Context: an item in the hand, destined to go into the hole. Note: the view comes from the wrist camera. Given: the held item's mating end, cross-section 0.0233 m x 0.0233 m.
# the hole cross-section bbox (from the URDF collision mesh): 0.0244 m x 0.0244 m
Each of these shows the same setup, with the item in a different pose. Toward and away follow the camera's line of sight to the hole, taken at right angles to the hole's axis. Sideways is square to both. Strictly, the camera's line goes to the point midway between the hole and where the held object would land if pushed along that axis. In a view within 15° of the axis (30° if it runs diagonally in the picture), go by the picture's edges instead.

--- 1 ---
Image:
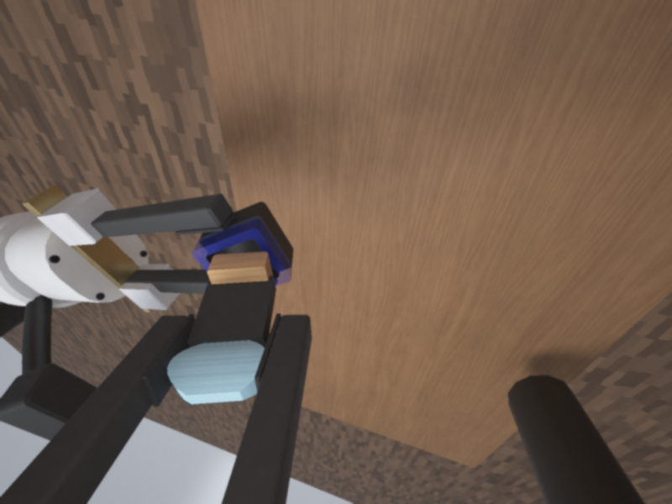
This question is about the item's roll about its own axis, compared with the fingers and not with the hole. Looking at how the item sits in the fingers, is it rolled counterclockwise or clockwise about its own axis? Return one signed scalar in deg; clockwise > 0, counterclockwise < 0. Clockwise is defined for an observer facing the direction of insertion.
+1
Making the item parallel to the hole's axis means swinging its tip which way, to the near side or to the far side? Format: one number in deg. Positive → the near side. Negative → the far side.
0
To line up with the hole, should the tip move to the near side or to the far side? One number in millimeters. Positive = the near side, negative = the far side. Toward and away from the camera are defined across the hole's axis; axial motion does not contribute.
+0.7
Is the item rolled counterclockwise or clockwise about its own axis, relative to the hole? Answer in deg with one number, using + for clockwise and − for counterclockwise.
+20
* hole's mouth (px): (243, 267)

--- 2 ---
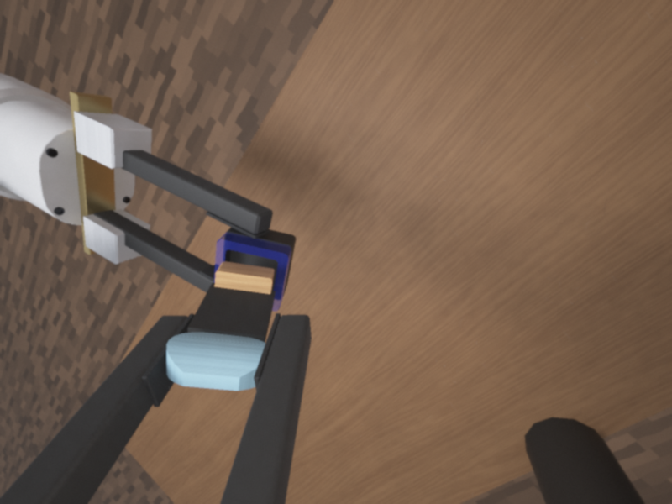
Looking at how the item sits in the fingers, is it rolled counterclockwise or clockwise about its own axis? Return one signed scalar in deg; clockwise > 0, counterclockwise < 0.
+14
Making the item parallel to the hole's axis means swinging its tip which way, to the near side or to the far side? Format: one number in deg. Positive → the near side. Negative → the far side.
+5
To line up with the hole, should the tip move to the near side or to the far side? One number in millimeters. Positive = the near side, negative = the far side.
+2.0
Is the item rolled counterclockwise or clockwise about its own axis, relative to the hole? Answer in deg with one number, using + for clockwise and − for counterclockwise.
-1
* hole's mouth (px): (249, 277)

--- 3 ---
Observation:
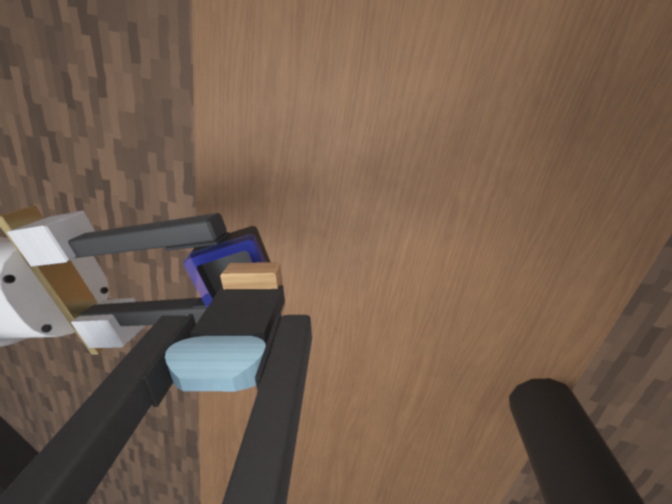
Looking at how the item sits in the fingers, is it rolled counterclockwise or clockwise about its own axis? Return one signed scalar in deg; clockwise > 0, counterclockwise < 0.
0
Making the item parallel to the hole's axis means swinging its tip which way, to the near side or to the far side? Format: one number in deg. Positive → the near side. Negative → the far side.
-7
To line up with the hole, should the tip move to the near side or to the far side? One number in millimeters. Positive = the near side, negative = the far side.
-3.6
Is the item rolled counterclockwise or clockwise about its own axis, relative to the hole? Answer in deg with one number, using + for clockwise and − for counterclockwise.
+13
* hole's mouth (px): (231, 280)

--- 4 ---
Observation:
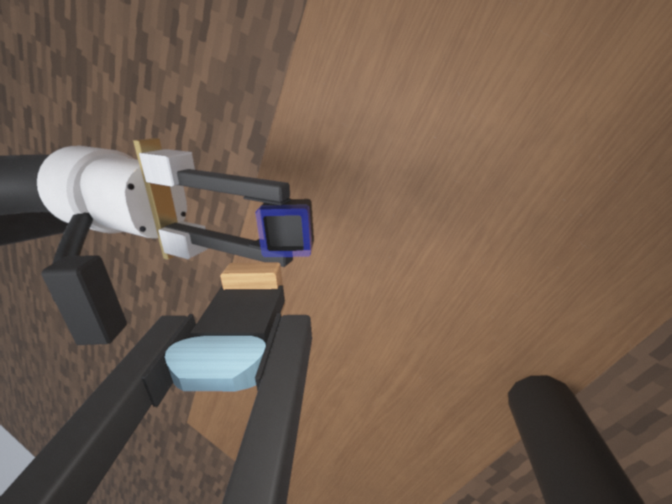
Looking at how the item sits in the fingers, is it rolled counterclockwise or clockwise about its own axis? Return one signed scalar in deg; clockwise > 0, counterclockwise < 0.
0
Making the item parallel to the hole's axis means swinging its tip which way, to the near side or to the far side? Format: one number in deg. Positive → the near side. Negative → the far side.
0
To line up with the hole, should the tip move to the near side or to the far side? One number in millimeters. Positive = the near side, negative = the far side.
0.0
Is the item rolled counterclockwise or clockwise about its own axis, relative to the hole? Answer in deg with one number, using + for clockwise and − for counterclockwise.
0
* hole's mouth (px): (283, 233)

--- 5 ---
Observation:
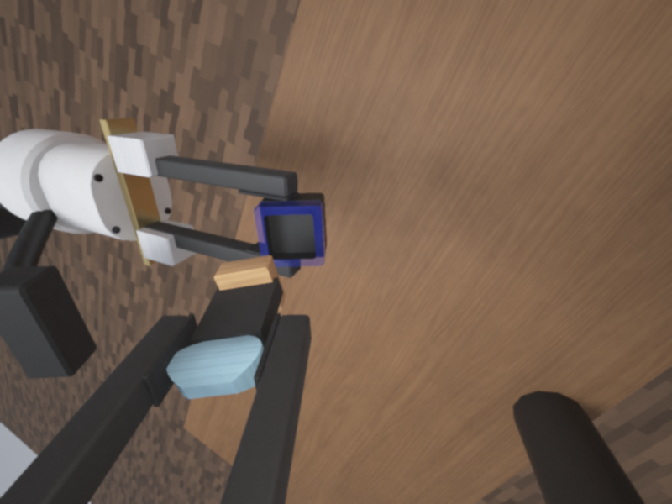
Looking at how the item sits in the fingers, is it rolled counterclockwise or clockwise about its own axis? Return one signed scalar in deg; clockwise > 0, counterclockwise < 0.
-9
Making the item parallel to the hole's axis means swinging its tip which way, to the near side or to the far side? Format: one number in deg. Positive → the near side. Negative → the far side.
-3
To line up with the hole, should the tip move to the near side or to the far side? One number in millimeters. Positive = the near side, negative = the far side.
+15.9
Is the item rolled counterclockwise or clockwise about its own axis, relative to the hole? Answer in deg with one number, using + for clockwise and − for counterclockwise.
-9
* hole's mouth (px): (290, 237)

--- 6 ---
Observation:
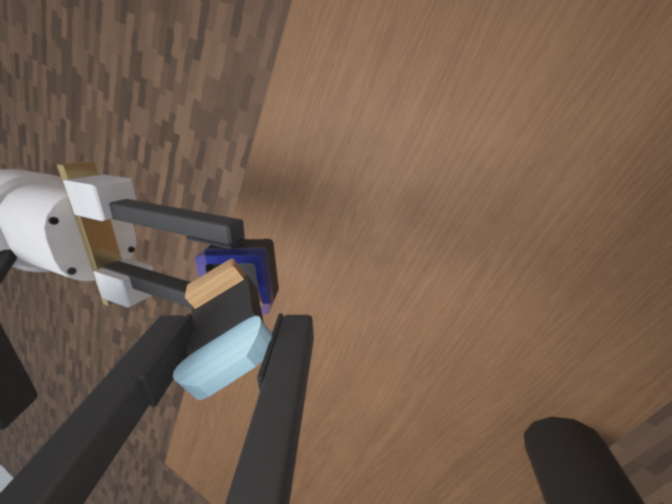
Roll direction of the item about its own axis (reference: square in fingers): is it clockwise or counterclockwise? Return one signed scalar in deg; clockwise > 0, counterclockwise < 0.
-25
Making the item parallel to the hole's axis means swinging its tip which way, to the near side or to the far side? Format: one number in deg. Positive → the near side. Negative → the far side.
+14
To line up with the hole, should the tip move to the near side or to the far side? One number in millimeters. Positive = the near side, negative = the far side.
-2.8
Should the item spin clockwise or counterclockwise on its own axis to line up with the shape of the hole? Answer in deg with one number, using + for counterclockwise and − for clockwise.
-25
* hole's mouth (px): (233, 286)

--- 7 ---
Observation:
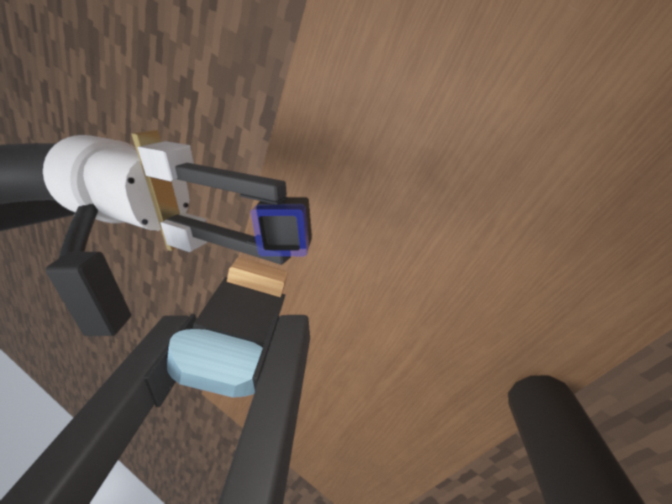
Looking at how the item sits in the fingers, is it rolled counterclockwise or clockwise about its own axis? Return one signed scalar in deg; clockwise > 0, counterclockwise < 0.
+20
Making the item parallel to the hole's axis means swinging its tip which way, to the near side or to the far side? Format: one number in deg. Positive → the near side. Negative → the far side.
+5
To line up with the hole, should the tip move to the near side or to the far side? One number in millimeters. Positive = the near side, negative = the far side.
-6.2
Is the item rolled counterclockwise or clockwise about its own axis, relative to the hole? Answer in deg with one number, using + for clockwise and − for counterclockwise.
+20
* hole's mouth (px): (279, 233)

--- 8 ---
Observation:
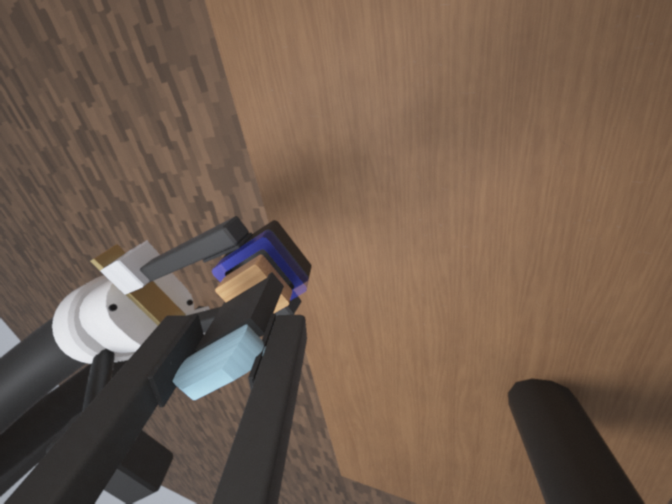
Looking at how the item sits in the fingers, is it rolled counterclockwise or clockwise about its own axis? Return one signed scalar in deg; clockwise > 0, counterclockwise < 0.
-32
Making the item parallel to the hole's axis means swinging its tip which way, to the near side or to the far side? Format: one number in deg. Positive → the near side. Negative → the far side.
0
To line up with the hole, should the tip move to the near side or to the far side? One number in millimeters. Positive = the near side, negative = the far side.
+0.3
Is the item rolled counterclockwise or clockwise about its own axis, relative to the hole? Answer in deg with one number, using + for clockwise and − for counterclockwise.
0
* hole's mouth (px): (259, 280)
